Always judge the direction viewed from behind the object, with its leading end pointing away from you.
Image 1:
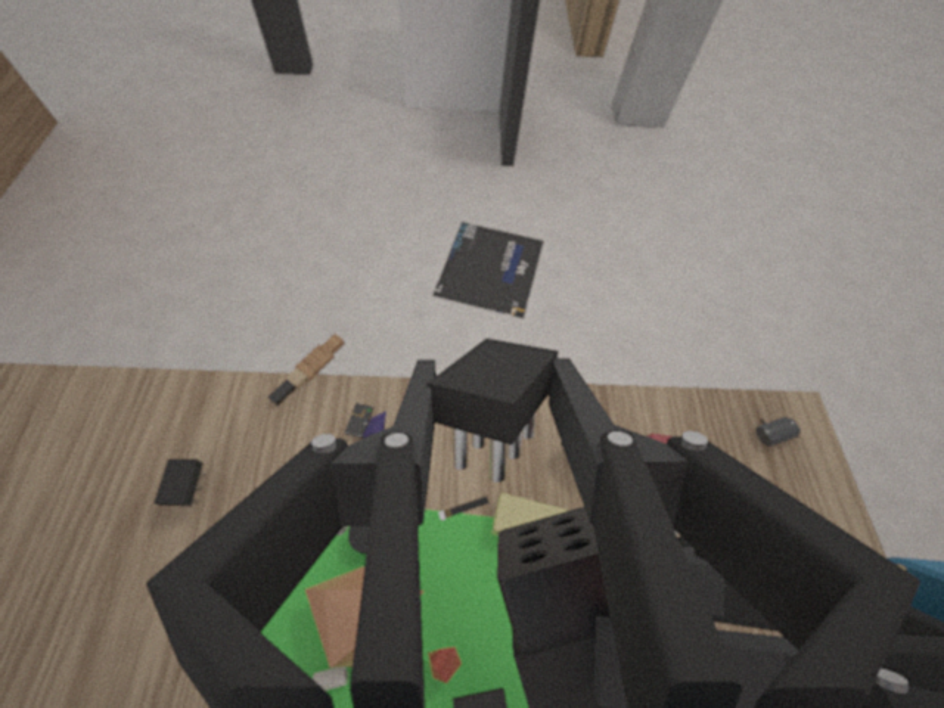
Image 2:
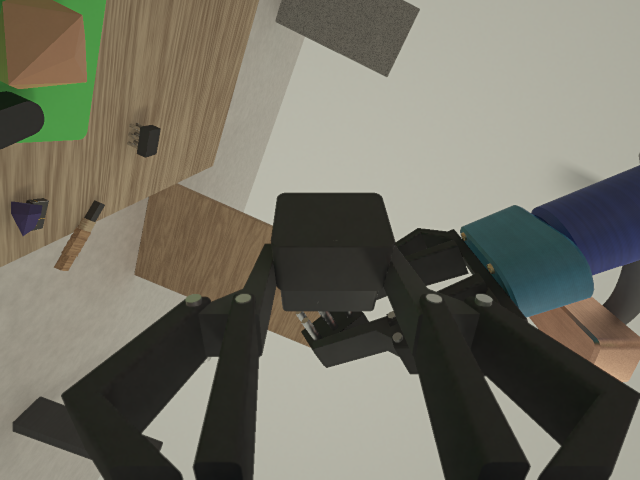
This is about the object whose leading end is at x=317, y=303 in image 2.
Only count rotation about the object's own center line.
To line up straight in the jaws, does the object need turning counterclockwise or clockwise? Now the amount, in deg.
counterclockwise, 27.9°
